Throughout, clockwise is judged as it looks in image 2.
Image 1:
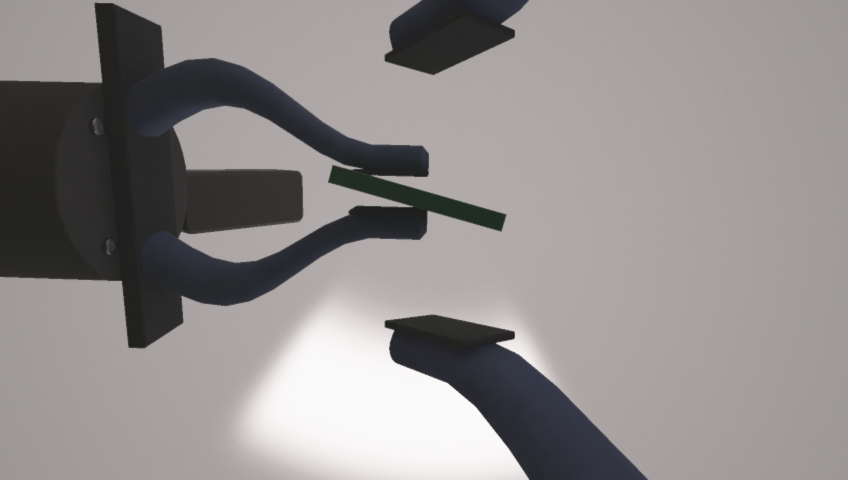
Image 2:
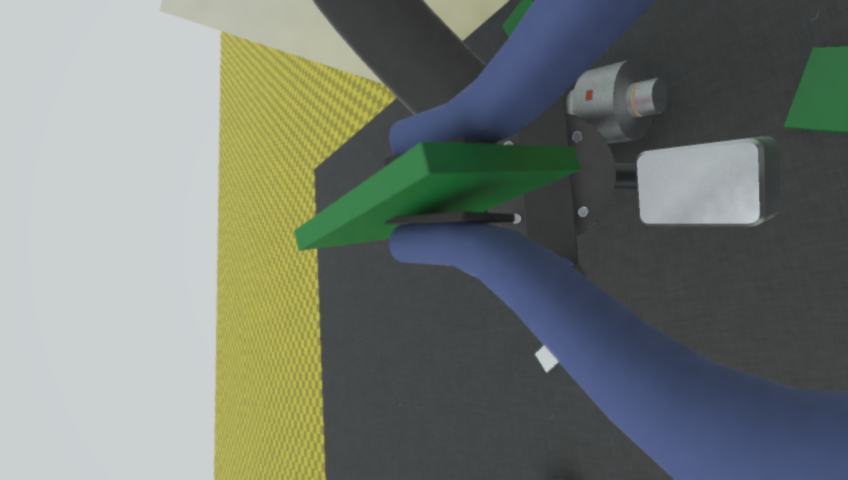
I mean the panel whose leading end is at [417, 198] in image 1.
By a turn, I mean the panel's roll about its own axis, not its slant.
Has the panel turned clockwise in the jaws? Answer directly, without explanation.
No

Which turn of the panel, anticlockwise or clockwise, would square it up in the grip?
Clockwise
